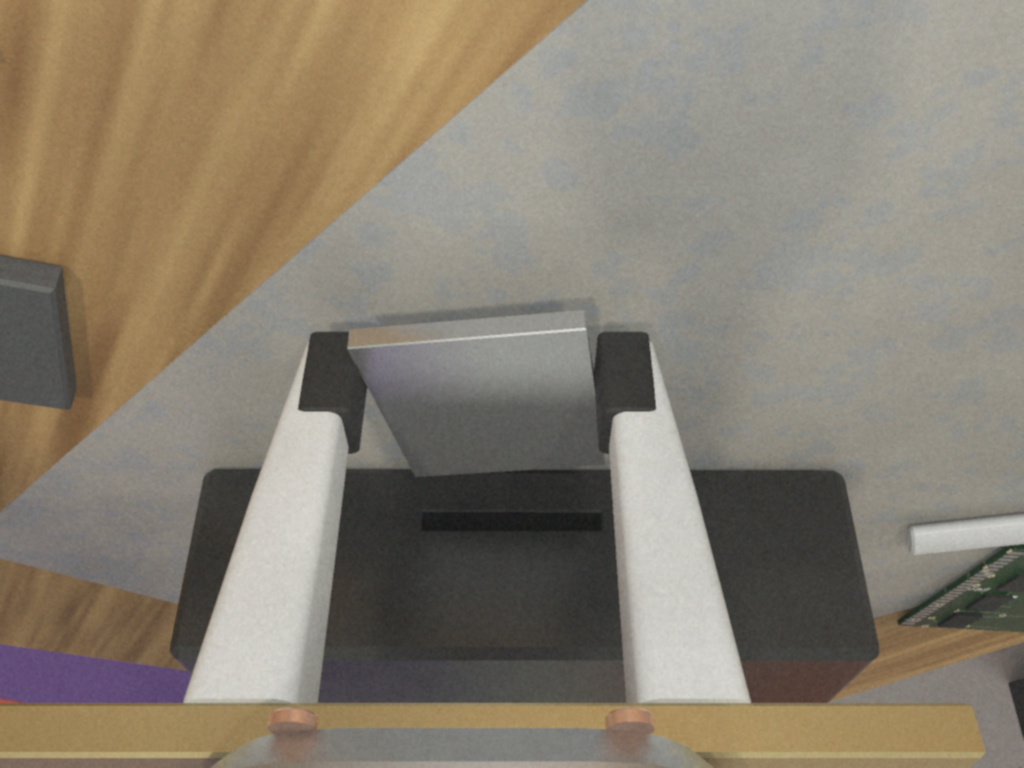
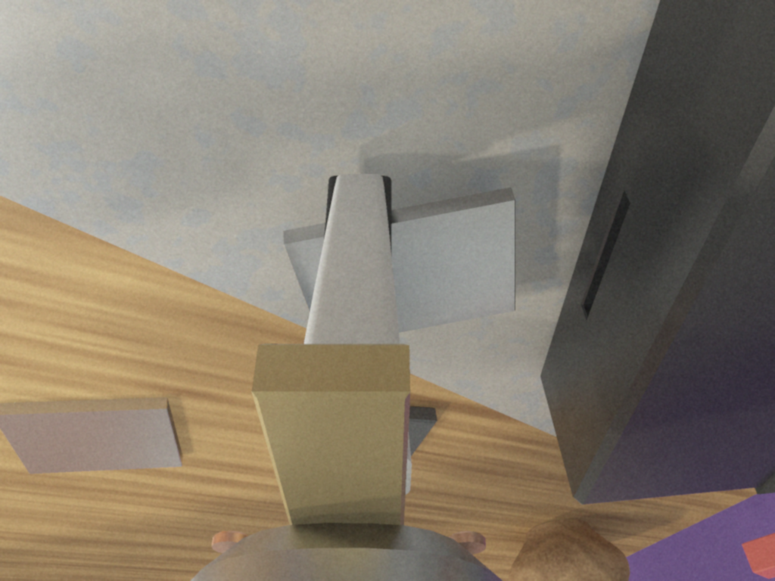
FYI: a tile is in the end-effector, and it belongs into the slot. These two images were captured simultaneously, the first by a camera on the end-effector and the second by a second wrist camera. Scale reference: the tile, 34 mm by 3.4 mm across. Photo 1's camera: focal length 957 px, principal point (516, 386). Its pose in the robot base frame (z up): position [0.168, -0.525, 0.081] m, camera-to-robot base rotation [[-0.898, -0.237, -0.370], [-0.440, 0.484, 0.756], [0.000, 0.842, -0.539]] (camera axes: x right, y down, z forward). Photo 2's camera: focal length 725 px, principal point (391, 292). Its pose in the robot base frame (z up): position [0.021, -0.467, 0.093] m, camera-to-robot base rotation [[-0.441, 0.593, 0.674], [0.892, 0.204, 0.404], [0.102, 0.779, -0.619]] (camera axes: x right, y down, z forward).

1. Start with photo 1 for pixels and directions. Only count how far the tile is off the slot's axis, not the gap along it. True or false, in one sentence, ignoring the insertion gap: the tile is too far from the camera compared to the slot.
True, it is too far from the camera.
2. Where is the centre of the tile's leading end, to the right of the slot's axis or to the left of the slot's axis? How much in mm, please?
0 mm
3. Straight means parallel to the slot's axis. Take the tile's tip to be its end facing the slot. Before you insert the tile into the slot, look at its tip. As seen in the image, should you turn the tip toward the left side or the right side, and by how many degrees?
The left side, 8 degrees
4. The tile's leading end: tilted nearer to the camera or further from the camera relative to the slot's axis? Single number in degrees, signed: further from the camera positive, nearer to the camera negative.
2
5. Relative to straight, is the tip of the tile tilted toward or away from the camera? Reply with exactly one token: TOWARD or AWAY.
AWAY
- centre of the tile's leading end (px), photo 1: (509, 462)
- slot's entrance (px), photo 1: (511, 520)
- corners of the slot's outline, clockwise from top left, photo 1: (422, 511), (600, 511), (601, 529), (421, 529)
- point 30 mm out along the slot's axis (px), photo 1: (511, 443)
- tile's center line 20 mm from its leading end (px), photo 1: (491, 407)
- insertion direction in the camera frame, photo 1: [0.00, 0.54, 0.84]
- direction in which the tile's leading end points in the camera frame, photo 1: [0.14, 0.51, 0.85]
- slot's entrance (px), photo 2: (602, 259)
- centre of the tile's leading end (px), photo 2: (513, 254)
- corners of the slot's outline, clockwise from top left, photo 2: (622, 188), (629, 203), (586, 318), (581, 304)
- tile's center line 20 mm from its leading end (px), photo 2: (414, 272)
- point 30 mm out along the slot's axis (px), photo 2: (452, 270)
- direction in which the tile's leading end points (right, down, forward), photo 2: [0.98, -0.19, -0.03]
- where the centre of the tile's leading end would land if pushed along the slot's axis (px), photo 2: (597, 248)
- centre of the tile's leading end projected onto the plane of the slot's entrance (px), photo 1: (509, 504)
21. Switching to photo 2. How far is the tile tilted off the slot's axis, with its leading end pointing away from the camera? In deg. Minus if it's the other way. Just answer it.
-5
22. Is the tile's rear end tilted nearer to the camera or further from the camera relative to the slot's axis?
further
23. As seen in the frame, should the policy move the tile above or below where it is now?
Below
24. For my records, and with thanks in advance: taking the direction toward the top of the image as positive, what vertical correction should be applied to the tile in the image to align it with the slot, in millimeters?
-2 mm
